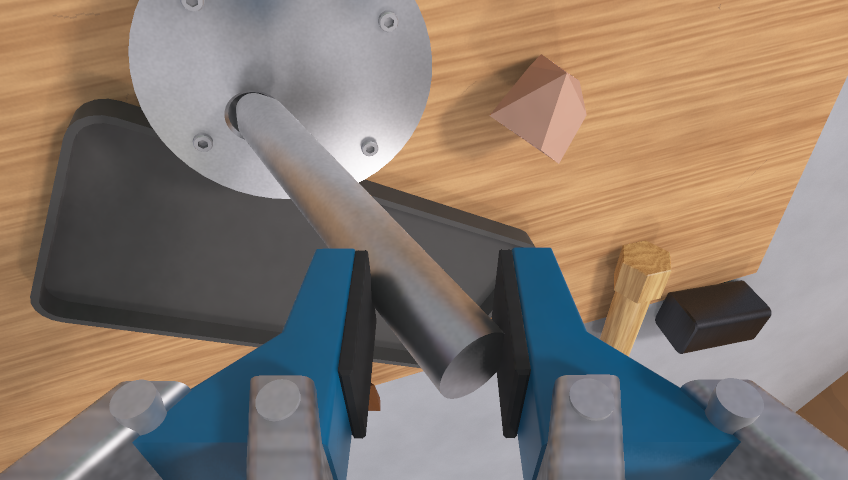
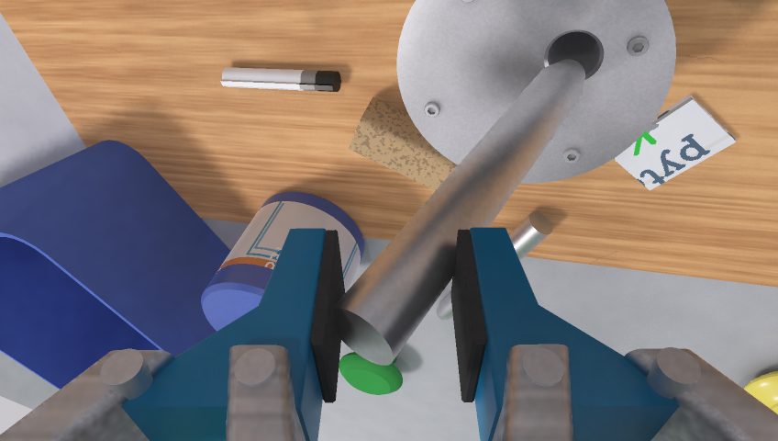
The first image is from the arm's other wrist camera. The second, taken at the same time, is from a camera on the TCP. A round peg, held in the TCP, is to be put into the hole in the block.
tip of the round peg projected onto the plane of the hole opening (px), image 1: (252, 104)
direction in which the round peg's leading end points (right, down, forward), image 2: [0.55, -0.60, 0.58]
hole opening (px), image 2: (573, 57)
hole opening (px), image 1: (254, 116)

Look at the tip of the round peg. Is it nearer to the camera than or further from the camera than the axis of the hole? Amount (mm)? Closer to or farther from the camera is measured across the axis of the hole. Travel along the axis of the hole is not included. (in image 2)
further, 3 mm
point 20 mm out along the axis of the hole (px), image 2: (572, 98)

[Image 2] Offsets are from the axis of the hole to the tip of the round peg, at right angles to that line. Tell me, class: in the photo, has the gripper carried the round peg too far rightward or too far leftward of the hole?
It has carried it too far leftward.

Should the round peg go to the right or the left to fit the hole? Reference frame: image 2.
It should go to the right.
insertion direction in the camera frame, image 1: [-0.26, -0.64, 0.72]
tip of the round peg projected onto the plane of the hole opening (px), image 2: (568, 69)
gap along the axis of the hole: 3 mm
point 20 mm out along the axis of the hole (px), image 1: (256, 161)
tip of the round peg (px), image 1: (253, 109)
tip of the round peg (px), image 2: (568, 74)
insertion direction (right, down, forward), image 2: [0.26, -0.67, 0.69]
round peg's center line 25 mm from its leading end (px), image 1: (293, 156)
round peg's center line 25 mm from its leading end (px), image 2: (529, 124)

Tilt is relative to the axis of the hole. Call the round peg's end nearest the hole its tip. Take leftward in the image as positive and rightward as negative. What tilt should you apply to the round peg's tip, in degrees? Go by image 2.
18°

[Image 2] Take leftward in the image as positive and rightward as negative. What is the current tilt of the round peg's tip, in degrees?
-18°

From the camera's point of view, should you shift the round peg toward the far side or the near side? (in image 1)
The far side

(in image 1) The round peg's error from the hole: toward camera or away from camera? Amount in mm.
Toward camera, 3 mm.

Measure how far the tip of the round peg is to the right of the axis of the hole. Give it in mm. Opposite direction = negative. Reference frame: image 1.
0
